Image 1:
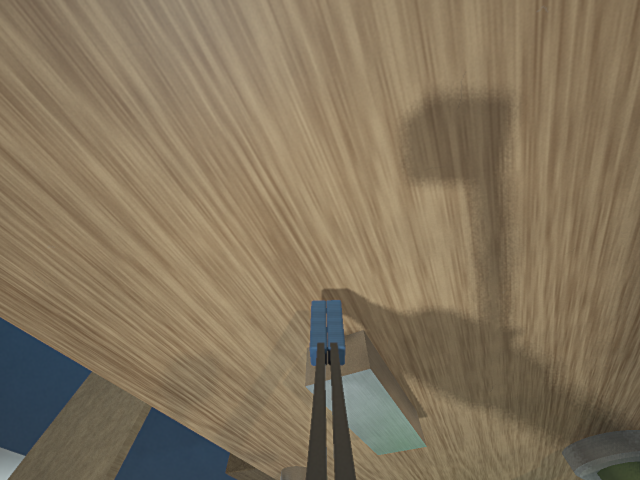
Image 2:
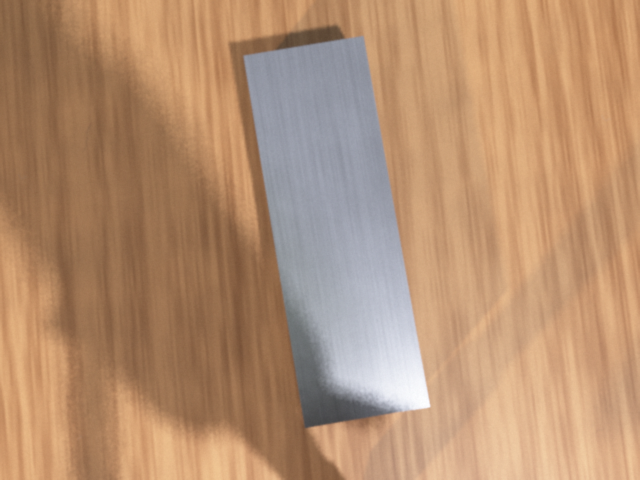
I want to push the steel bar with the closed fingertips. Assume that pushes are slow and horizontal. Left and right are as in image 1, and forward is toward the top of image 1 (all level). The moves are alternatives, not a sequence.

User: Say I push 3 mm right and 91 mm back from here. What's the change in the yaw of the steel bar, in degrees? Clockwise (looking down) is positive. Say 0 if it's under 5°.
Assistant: -17

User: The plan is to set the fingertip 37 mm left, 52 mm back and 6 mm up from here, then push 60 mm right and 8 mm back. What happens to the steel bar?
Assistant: It slides, and turns clockwise by about 25° (seen from above).

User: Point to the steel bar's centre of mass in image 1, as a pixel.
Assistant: [371, 401]

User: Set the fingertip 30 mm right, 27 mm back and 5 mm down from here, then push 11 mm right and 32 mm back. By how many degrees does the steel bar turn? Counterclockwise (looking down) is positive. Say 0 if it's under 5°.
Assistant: 0

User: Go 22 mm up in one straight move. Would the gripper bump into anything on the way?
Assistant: No.

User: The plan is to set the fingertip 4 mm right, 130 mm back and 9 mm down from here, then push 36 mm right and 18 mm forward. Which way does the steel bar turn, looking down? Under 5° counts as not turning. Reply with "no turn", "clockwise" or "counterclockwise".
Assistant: counterclockwise

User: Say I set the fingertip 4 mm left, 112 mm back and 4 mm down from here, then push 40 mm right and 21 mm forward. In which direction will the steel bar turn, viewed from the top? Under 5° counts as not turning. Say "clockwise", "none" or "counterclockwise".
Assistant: clockwise

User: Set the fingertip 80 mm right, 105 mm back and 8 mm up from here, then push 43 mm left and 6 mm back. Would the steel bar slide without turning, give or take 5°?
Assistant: No

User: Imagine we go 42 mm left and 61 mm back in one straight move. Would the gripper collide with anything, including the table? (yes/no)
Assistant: no

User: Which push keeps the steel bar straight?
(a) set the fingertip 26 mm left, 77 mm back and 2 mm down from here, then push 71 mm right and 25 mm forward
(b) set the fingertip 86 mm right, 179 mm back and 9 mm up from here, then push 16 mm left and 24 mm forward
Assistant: (b)
